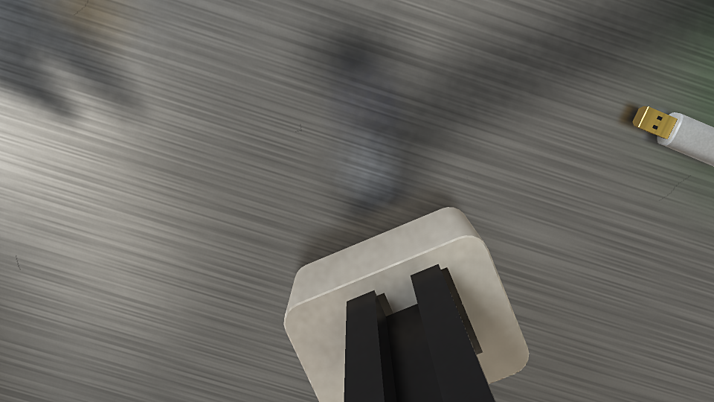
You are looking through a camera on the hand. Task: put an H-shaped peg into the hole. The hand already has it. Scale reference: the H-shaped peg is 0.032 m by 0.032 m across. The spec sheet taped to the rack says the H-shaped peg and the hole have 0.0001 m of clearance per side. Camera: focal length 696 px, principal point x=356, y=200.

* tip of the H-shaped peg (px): x=411, y=325
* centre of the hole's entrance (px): x=420, y=328
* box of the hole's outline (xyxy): [360, 269, 479, 385]
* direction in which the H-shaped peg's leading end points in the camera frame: [-0.01, -0.20, 0.98]
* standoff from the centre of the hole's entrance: 3.5 mm
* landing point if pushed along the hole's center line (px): x=410, y=321
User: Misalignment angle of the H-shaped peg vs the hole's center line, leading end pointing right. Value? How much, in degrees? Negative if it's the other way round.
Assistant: 0
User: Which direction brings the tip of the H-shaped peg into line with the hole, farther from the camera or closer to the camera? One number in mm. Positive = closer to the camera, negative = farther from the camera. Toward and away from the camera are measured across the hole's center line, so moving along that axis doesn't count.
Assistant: -3.0
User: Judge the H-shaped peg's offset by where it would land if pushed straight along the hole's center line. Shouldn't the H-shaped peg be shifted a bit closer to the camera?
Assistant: No
